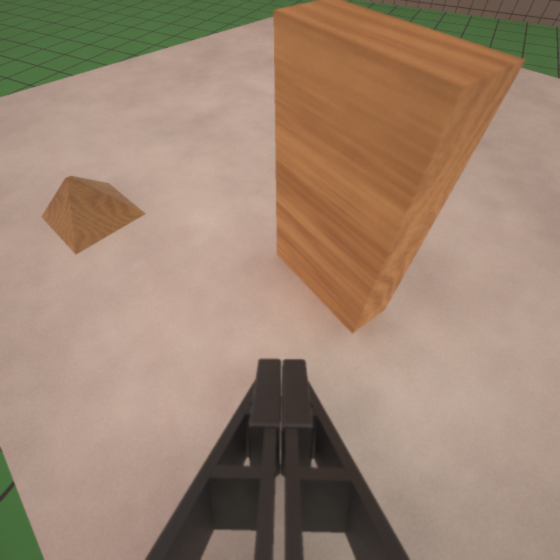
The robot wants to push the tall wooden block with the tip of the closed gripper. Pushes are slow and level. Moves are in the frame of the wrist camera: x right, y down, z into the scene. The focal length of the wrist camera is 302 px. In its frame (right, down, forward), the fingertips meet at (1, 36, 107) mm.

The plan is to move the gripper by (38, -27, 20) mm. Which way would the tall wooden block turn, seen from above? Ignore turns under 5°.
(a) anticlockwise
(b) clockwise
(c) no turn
a
